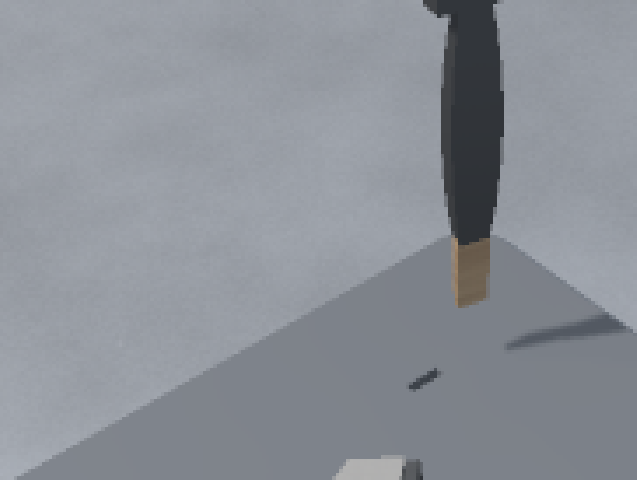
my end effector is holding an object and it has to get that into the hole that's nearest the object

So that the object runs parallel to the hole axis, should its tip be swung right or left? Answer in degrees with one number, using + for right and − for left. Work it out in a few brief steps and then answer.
Tip at (471, 301)
30 mm back along its center line: (472, 57)
If it were straight, that would be at (440, 63)
The difference has a component of 32.8 px right
At about 10.58 px/mm, that's 32.8 / 10.58 = 3.1 mm
Its tail end leans asin(3.1 / 30) = 6° that way, so its tip points left
Answer: +6

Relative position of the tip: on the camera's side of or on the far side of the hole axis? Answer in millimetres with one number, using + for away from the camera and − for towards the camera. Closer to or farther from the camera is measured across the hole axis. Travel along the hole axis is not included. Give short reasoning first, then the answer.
Tip at (471, 301), hole at (425, 379)
Gap along the axis ≈ 7.2 mm
Pushed straight in, it lands at (477, 350)
Its miss has a component of 21.2 px away from the camera
Scale that way ≈ 6.23 px/mm
Offset = 21.2 / 6.23 = 3.4 mm
Answer: +3.4
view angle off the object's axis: 51°
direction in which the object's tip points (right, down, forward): [-0.06, 0.74, 0.67]
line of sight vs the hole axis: 47°
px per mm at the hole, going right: 9.3
